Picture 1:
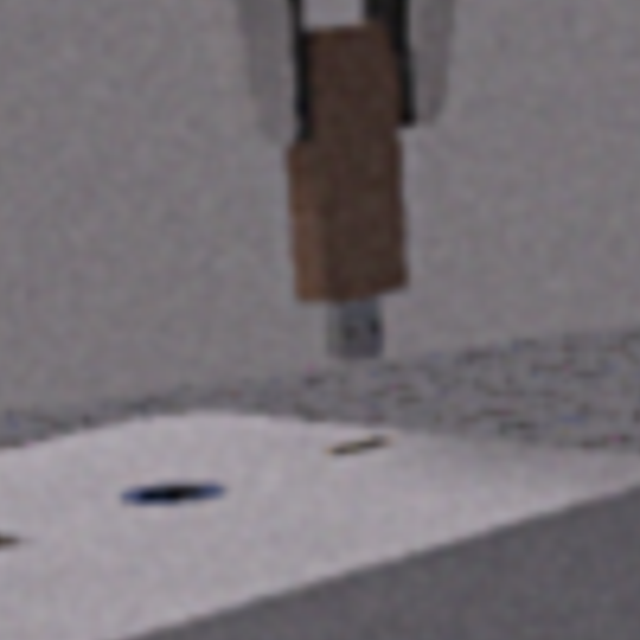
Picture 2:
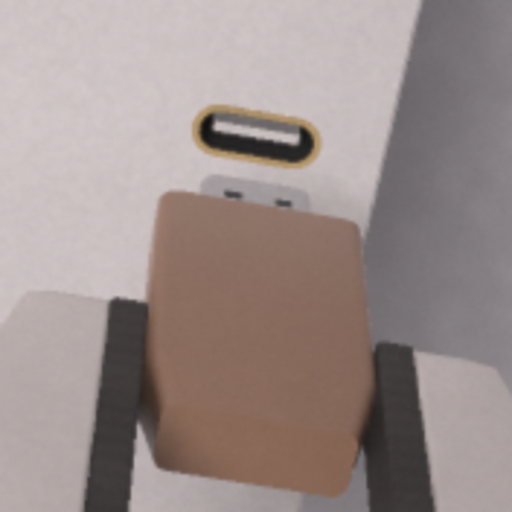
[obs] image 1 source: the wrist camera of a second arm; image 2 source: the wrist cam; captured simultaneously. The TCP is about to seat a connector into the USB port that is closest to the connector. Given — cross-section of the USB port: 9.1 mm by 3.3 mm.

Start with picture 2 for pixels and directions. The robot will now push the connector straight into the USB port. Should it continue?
Yes. It's lined up and straight, so guide it straight in.
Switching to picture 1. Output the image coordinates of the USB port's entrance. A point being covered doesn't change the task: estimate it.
(359, 446)
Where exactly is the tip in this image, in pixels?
(356, 359)
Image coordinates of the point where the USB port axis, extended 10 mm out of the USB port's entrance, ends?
(354, 358)
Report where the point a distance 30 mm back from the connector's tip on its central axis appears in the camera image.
(339, 78)
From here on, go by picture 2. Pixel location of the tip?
(255, 195)
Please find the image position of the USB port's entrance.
(256, 137)
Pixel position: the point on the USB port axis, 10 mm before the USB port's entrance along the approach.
(256, 191)
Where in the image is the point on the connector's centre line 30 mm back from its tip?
(255, 404)
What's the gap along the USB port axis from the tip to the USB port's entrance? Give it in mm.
10 mm
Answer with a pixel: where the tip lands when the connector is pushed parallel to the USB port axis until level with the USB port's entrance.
(255, 141)
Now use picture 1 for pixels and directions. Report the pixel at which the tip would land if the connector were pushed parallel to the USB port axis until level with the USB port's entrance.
(361, 446)
